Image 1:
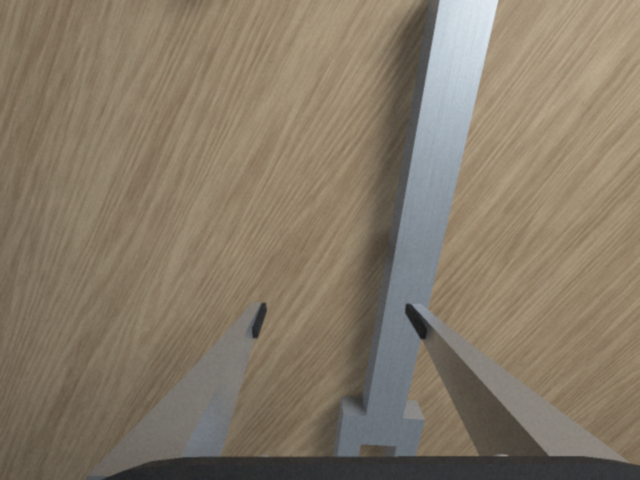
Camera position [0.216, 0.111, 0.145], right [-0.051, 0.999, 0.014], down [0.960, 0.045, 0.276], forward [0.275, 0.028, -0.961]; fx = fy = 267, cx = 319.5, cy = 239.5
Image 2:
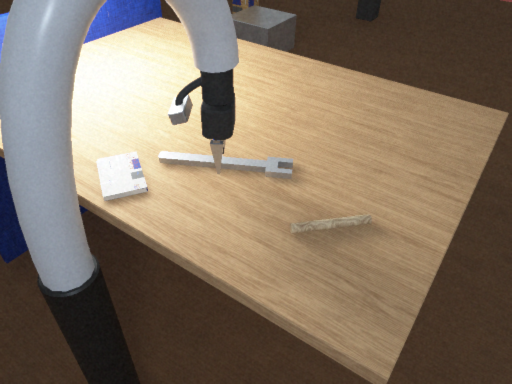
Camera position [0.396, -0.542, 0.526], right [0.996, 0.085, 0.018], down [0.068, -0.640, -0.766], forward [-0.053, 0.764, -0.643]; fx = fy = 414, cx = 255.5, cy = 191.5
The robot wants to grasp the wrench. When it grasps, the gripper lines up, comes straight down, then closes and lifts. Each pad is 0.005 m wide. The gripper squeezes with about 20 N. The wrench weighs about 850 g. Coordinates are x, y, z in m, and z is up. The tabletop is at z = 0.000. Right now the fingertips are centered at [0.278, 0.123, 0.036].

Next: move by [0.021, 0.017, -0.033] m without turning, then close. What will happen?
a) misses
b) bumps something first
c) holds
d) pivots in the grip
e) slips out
b

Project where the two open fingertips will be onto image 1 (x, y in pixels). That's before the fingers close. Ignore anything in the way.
[305, 309] and [410, 310]

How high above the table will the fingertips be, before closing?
0.003 m

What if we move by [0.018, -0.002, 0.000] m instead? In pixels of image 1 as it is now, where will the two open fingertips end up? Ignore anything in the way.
[263, 340] and [396, 341]

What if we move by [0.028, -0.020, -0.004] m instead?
[228, 351] and [354, 351]

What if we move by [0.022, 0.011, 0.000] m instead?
[291, 348] and [421, 349]

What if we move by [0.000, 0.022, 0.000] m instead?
[314, 308] and [451, 309]

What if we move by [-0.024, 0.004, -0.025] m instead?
[282, 240] and [403, 242]

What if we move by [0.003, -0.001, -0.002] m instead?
[264, 311] and [399, 312]
